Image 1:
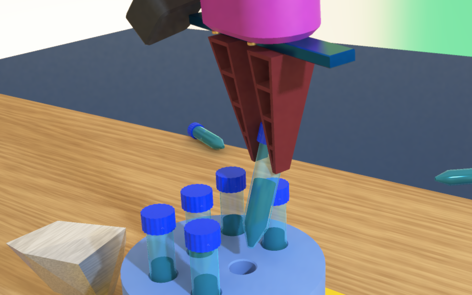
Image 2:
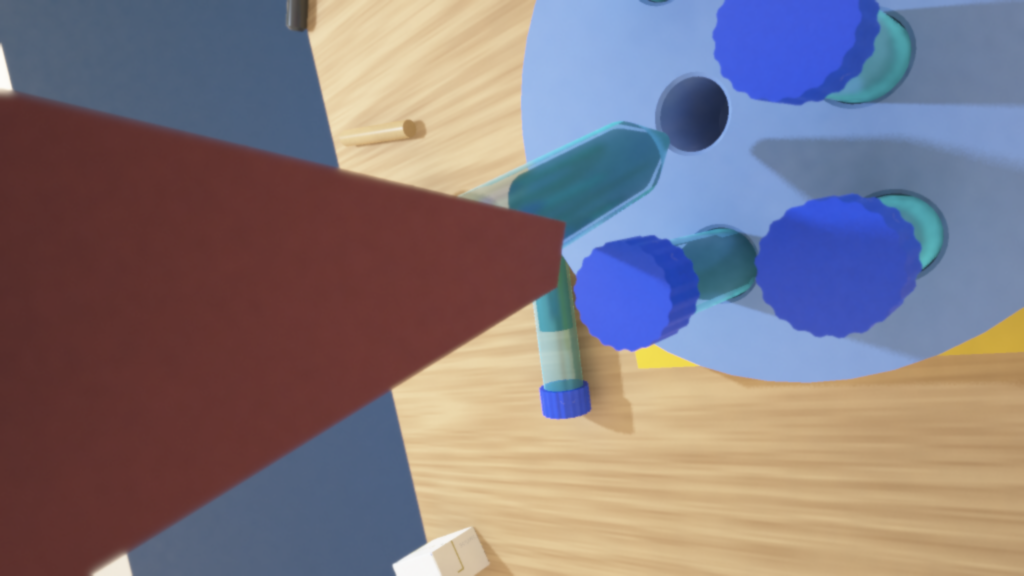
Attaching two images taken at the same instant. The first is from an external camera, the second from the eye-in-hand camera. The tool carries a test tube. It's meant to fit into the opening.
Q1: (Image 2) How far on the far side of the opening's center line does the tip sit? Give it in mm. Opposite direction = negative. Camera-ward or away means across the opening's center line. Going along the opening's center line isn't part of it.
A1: 0
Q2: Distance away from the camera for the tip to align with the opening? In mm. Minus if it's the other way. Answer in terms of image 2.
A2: 0
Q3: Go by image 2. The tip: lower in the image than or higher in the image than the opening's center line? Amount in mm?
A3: 6 mm lower
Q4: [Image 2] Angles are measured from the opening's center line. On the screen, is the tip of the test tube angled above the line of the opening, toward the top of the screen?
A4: Yes
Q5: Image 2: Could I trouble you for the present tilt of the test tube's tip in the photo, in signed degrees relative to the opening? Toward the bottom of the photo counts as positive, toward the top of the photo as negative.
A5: -16°
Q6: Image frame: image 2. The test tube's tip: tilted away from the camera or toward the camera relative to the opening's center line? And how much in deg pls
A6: 0°
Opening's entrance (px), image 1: (242, 266)
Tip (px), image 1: (250, 247)
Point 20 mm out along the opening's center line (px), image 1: (241, 236)
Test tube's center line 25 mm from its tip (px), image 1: (259, 207)
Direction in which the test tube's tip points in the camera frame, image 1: [-0.20, 0.96, 0.21]
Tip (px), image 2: (661, 141)
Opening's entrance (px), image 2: (691, 114)
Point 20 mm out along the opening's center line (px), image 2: (644, 110)
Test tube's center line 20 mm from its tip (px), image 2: (607, 171)
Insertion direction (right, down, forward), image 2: [0.66, -0.17, 0.74]
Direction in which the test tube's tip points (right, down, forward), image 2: [0.65, -0.43, 0.63]
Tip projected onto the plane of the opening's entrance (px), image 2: (686, 141)
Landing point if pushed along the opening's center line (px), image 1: (250, 264)
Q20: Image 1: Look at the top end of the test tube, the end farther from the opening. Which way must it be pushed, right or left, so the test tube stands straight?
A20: Left
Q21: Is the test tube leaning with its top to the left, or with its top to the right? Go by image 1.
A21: Top to the right
